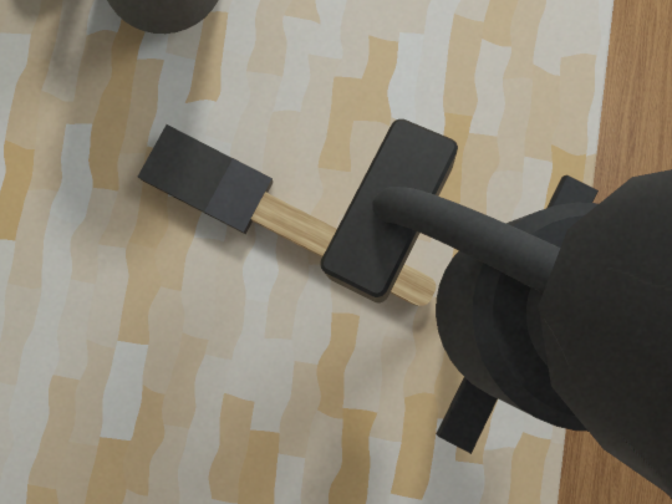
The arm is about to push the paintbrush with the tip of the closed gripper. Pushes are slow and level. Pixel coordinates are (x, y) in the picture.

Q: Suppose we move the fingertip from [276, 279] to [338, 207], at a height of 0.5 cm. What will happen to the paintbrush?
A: It slides, and turns counterclockwise by about 20° (seen from above).
